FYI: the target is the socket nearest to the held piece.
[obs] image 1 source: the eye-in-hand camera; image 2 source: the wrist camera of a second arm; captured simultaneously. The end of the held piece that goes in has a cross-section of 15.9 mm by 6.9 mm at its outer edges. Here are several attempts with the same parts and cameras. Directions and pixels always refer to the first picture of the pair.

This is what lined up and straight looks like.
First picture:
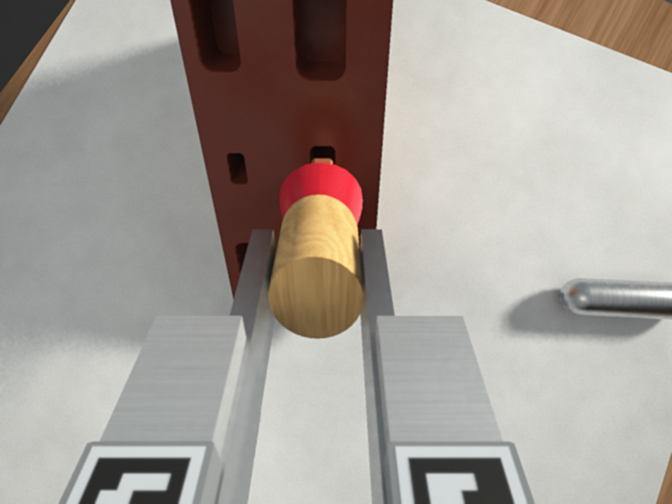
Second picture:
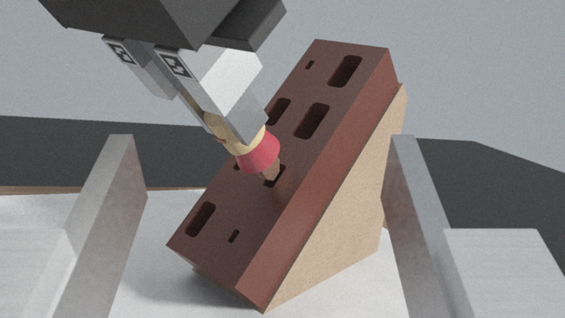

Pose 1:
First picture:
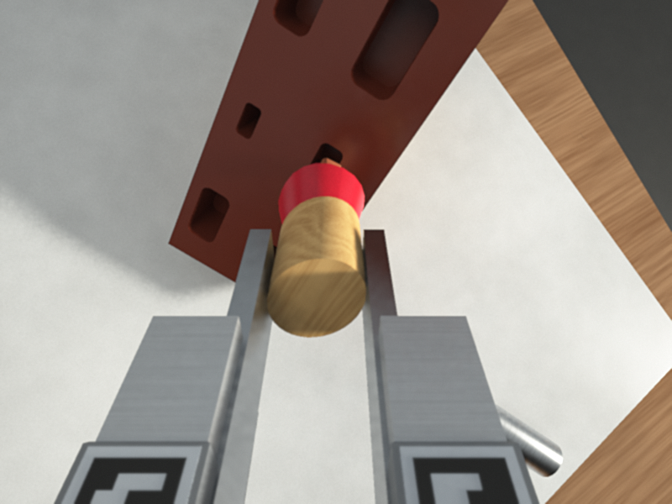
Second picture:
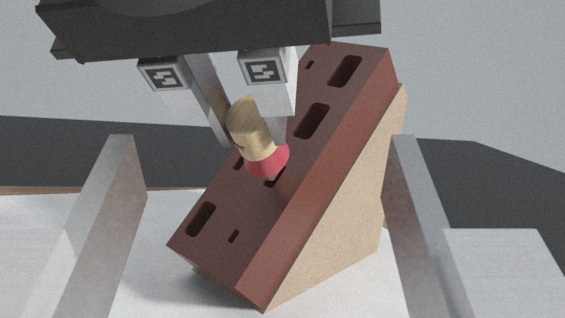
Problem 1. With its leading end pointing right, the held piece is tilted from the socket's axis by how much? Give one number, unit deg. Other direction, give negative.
-12
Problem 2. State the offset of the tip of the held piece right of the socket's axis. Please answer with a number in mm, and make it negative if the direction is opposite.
0.4
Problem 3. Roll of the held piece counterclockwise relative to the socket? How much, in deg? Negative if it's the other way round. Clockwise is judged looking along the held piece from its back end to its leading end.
0
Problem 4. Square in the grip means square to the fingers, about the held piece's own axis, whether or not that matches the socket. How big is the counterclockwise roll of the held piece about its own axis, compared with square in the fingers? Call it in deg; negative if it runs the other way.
-29
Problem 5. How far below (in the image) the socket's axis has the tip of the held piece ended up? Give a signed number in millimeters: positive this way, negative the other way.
0.2
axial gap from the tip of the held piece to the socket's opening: 0.9 mm
